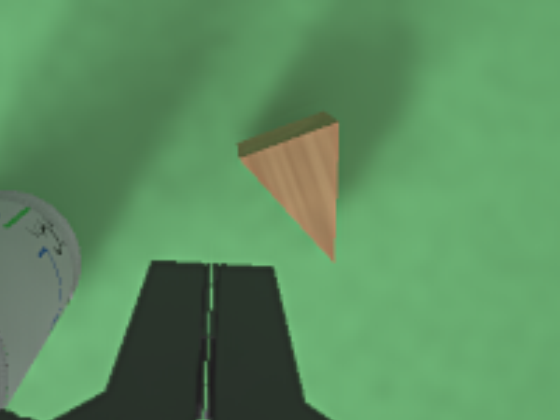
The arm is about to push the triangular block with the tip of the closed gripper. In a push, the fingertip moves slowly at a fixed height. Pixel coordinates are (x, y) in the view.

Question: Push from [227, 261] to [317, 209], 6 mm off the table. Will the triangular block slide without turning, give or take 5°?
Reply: No.
